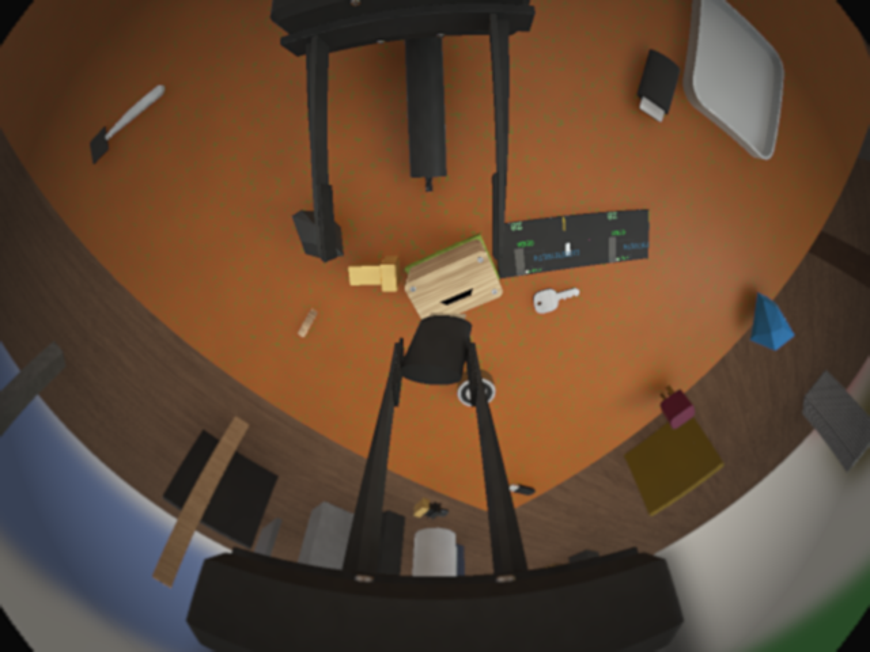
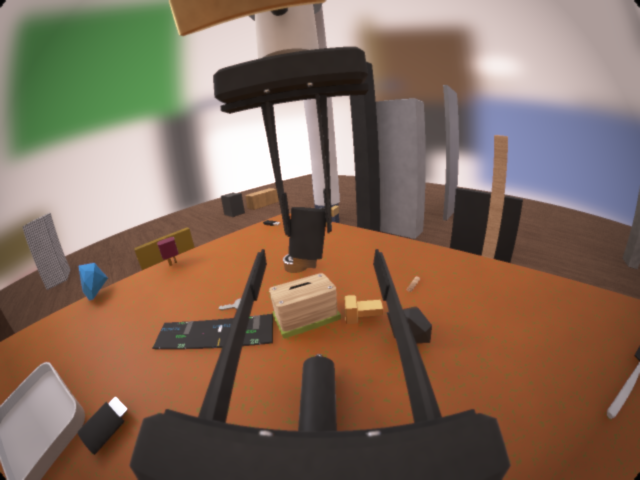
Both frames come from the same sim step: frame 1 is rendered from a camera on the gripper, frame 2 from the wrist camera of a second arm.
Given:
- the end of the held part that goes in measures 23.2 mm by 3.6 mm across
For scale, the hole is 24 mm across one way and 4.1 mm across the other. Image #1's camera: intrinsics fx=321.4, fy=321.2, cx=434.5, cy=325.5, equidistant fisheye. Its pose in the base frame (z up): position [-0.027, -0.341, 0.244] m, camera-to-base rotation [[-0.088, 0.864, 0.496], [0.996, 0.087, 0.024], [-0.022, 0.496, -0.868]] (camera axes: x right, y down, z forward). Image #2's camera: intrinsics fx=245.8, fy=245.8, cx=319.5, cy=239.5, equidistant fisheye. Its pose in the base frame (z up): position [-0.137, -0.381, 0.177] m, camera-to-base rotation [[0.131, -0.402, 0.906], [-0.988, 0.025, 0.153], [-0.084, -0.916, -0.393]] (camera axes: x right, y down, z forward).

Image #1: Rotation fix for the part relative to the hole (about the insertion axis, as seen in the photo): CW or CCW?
CCW

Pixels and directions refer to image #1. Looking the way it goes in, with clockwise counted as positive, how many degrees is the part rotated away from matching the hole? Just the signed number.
+23

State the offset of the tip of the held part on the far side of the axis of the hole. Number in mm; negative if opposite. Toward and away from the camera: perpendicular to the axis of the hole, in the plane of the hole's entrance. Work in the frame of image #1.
2.9

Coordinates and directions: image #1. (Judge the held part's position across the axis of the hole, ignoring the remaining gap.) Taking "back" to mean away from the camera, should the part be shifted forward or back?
forward

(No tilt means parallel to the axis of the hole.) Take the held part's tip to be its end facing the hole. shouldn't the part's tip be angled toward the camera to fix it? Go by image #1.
no

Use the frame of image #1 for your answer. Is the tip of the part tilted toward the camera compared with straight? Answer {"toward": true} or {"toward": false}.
{"toward": true}

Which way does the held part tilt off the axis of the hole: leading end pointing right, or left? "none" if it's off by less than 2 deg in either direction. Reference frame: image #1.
right
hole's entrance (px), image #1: (457,297)
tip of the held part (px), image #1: (448,315)
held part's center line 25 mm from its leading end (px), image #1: (441,337)
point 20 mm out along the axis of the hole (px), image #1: (458,310)
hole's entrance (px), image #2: (300,285)
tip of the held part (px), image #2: (304,266)
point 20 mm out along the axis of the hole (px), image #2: (297,268)
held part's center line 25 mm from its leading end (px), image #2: (306,243)
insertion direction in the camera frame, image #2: [0.08, 0.92, 0.39]
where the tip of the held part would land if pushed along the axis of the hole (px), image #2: (306,283)
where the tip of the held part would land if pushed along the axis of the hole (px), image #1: (448,302)
